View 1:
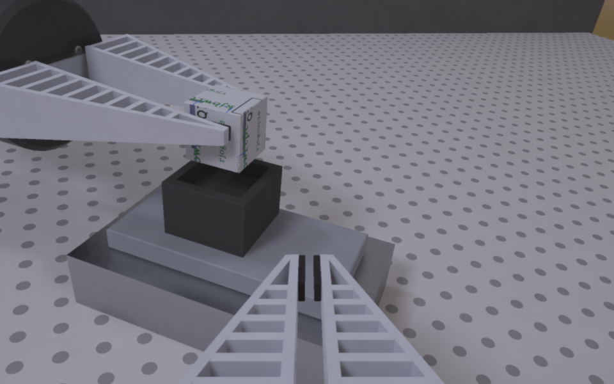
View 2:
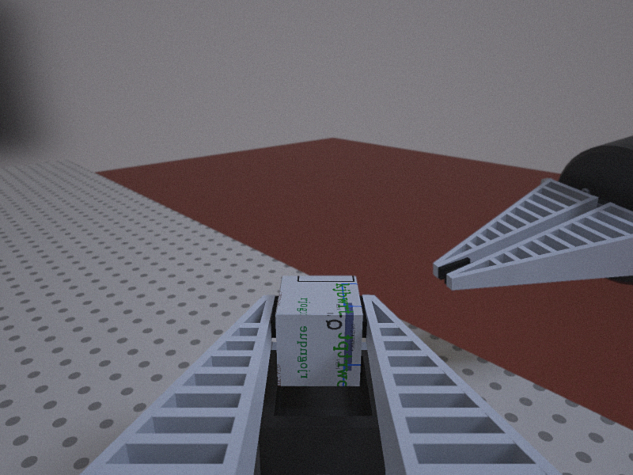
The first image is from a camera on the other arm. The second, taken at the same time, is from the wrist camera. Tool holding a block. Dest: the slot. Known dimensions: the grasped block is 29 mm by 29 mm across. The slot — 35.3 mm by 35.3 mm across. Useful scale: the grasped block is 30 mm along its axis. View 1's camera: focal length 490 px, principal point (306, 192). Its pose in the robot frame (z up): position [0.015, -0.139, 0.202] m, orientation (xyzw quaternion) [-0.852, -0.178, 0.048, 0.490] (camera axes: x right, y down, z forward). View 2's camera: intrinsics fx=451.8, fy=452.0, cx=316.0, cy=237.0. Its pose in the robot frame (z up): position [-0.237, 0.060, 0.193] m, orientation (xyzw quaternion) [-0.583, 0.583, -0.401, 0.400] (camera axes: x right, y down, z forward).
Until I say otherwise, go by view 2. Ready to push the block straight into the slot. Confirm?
Yes. It's lined up and straight, so guide it straight in.
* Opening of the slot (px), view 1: (225, 173)
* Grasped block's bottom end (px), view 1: (226, 154)
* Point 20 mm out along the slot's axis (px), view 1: (225, 137)
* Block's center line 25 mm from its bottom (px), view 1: (227, 108)
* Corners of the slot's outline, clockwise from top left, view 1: (175, 179), (212, 151), (270, 167), (239, 198)
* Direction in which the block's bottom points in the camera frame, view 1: [-0.09, 0.85, 0.52]
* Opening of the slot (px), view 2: (322, 383)
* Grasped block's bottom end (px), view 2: (318, 361)
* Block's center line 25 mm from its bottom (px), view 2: (318, 304)
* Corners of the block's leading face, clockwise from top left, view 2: (284, 340), (352, 340), (358, 386), (279, 386)
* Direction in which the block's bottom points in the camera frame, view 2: [0.00, 0.93, 0.36]
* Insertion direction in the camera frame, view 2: [0.00, 0.93, 0.36]
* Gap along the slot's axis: 10.2 mm
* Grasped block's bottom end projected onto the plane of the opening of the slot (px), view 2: (318, 383)
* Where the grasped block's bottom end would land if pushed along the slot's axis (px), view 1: (226, 171)
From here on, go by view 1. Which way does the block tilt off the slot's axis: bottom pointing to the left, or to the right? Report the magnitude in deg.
0°
